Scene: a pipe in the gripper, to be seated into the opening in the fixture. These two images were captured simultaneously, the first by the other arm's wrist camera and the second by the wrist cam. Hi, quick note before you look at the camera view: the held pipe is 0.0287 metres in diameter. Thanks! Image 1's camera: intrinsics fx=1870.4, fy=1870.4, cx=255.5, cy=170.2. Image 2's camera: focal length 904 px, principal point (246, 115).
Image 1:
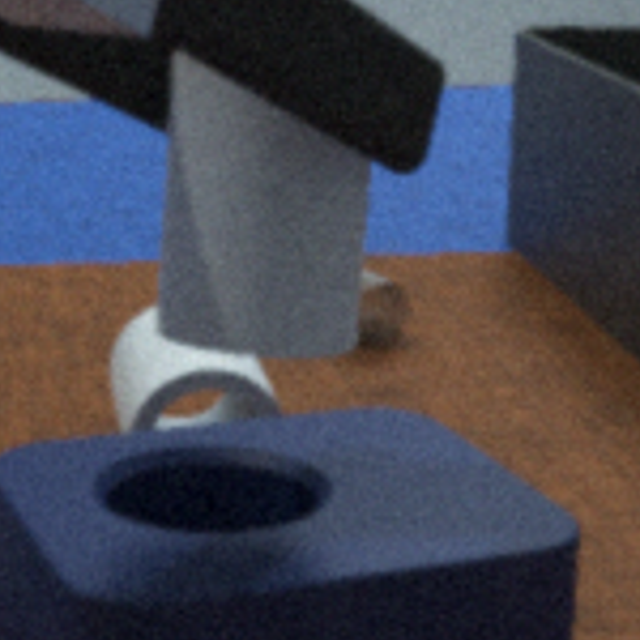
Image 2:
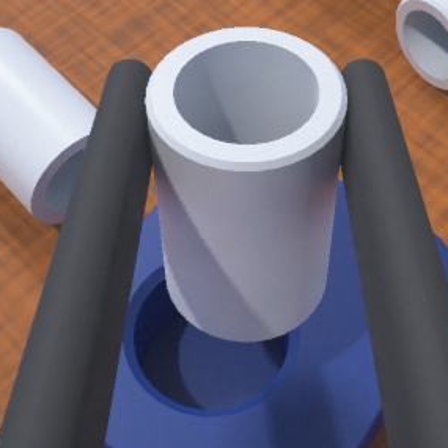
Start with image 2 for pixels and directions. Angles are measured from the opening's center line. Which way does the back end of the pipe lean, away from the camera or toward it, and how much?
Away from the camera, 6 degrees.

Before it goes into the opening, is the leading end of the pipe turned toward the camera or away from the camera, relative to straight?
toward
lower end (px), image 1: (256, 336)
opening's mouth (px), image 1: (212, 486)
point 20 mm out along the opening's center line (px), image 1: (214, 354)
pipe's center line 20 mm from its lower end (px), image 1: (266, 196)
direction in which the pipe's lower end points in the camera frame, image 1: [-0.07, 0.99, 0.11]
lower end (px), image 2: (246, 269)
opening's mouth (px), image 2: (211, 328)
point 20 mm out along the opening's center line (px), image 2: (208, 282)
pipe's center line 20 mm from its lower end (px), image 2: (246, 200)
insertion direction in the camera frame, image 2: [-0.01, 0.61, 0.79]
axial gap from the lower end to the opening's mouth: 0.0239 m
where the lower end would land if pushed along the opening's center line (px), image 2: (245, 326)
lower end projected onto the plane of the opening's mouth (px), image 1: (252, 496)
